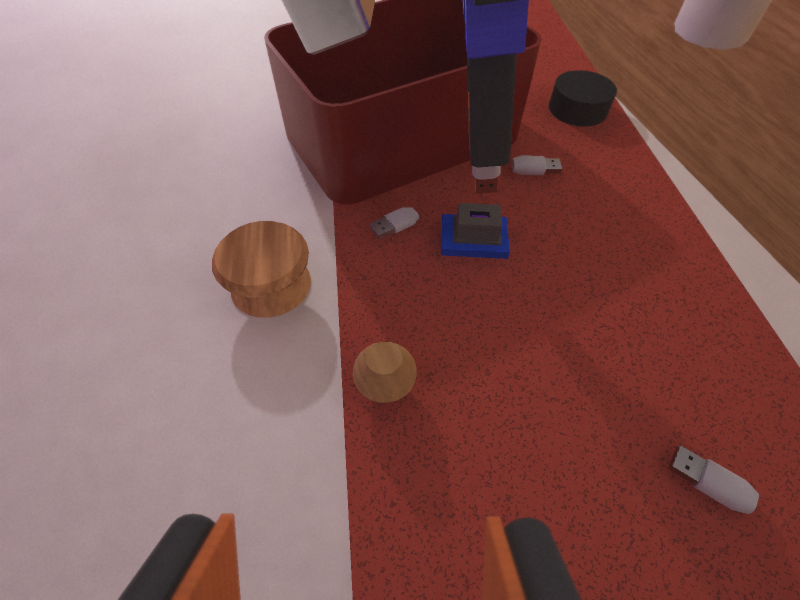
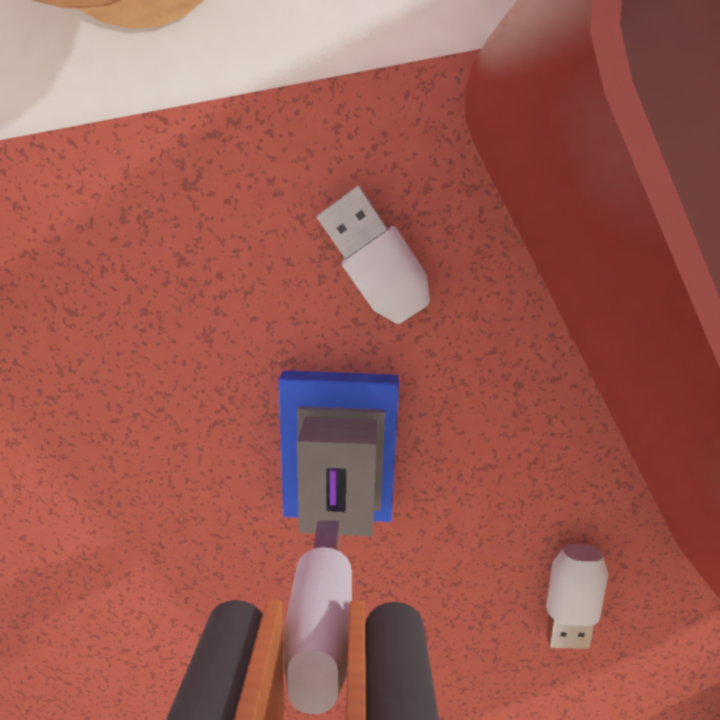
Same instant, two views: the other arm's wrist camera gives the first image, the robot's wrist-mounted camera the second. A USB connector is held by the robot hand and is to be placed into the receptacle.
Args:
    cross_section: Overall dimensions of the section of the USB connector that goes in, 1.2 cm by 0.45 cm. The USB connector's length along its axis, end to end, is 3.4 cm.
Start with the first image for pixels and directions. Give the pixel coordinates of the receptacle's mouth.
(480, 214)
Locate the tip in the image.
(486, 190)
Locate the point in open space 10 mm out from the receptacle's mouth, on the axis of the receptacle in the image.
(482, 202)
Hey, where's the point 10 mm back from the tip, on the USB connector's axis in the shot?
(486, 176)
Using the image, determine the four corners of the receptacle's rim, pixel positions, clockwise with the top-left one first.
(469, 210), (490, 211), (490, 217), (470, 216)
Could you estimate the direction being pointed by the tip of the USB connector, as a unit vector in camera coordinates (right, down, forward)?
[0.13, 0.60, 0.79]
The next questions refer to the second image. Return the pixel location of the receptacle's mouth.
(336, 490)
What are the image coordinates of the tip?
(328, 546)
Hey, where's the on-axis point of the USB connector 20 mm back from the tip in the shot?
(320, 612)
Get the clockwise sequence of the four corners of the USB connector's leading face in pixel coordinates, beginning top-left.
(317, 519), (339, 520), (339, 572), (317, 571)
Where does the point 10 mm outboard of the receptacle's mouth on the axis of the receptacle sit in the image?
(332, 516)
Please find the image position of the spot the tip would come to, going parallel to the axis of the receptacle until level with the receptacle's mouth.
(336, 493)
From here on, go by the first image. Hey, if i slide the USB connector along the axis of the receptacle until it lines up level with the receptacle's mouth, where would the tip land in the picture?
(481, 214)
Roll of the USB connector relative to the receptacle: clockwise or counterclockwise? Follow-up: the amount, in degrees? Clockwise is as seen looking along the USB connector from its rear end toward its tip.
1° counterclockwise
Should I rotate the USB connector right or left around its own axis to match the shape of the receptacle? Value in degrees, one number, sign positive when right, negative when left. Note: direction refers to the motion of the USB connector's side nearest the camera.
-1
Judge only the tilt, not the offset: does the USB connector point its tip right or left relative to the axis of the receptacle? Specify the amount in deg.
8° right
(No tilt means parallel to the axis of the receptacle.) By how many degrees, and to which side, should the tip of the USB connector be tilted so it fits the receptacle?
8° to the left
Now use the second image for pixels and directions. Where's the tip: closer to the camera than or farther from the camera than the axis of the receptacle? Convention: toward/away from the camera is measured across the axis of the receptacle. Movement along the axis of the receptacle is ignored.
farther
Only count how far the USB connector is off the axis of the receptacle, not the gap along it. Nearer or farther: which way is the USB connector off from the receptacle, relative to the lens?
Farther
